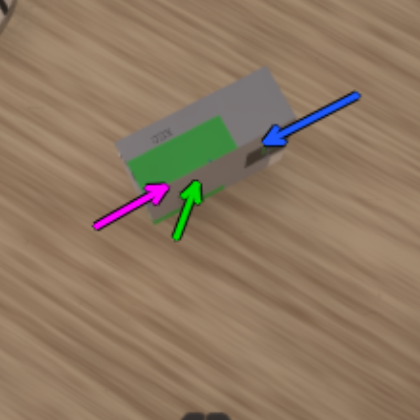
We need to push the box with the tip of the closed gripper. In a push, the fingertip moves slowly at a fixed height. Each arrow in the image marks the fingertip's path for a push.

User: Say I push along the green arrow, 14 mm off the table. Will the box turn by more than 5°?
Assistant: Yes
